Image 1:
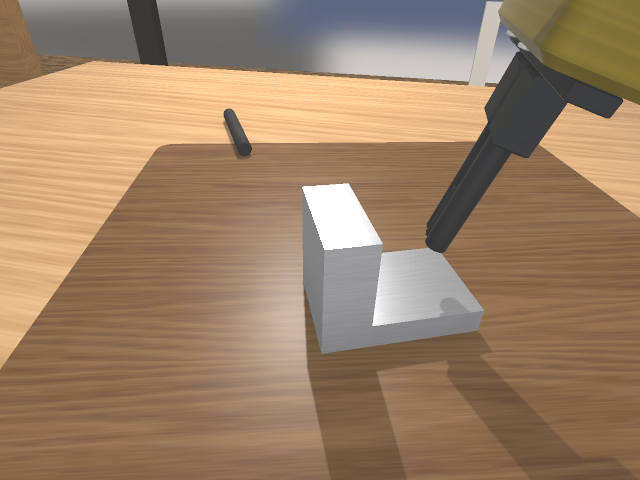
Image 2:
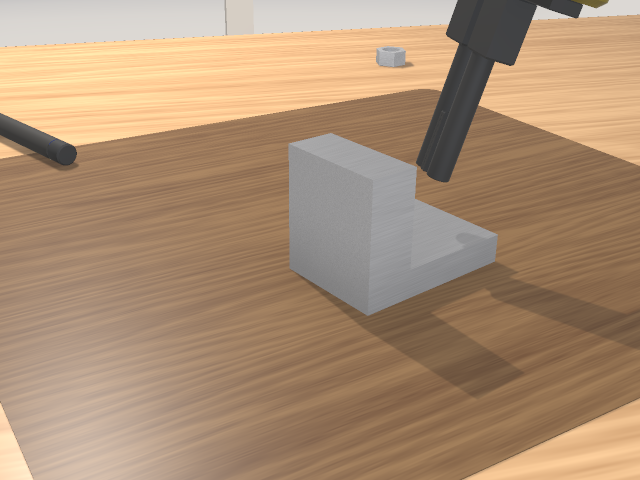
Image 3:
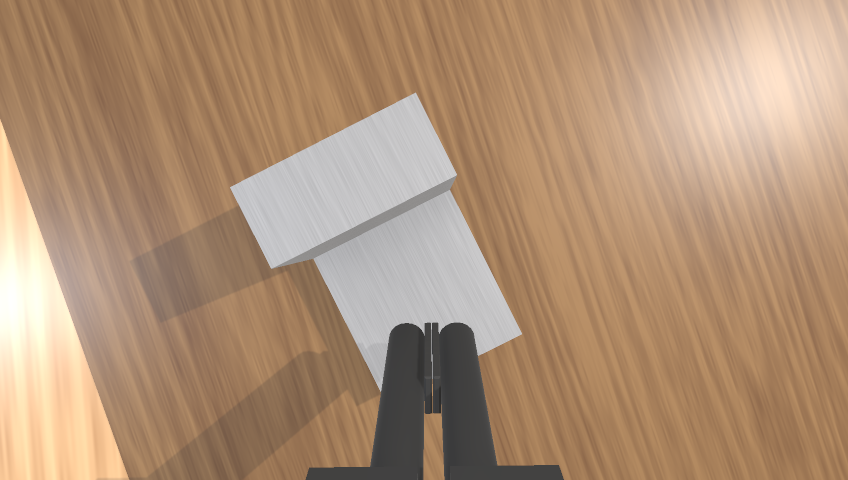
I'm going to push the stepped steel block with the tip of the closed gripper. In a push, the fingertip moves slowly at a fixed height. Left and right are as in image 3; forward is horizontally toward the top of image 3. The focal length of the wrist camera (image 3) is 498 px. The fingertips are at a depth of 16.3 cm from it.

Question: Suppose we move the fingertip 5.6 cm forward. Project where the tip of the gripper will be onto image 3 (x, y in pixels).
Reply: (432, 167)

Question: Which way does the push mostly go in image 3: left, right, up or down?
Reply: up

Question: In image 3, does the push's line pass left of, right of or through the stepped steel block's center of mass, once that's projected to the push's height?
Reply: Right of it

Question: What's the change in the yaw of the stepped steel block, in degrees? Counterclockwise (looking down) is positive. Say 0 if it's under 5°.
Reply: 17

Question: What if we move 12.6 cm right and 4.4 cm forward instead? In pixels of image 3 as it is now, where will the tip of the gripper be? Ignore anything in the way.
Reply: (822, 204)

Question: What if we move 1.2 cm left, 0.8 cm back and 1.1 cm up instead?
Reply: (393, 370)
